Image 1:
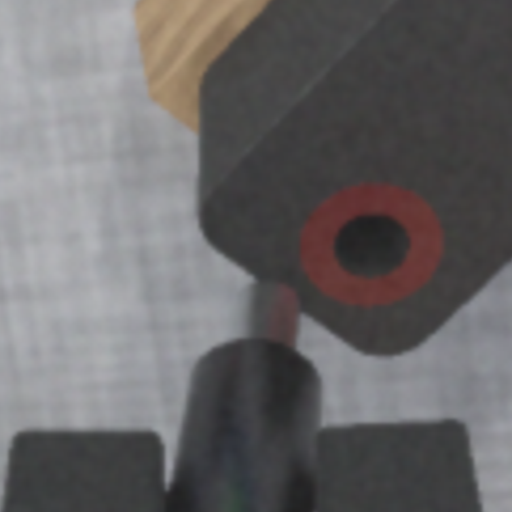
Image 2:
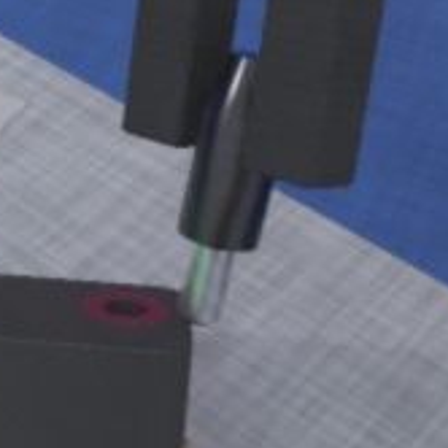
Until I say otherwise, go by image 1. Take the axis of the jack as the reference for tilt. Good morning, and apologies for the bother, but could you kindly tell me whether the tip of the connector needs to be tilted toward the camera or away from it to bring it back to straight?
Away

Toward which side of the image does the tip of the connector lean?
Right

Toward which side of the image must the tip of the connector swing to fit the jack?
Left

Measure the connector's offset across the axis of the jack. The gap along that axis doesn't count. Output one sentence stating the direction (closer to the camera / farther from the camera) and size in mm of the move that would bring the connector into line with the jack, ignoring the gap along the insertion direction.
Move it 3.9 mm closer to the camera.

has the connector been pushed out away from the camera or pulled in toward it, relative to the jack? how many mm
pushed out away from the camera, 3.9 mm

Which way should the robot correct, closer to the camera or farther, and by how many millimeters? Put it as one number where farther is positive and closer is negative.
-3.9 mm

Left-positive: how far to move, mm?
-8.5 mm
